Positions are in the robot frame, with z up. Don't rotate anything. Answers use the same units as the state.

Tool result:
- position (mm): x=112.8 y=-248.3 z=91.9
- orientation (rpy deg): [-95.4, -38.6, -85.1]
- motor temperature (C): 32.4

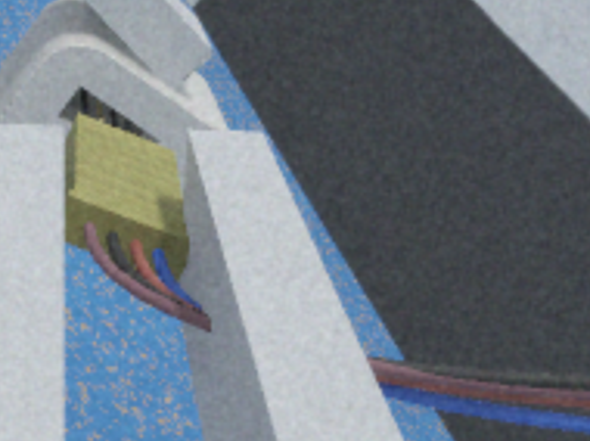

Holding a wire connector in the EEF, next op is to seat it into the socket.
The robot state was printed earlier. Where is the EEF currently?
x=112.8 y=-248.3 z=91.9
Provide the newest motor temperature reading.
32.4 C
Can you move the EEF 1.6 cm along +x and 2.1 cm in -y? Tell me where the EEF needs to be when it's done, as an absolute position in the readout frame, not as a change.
x=128.8 y=-269.3 z=91.9
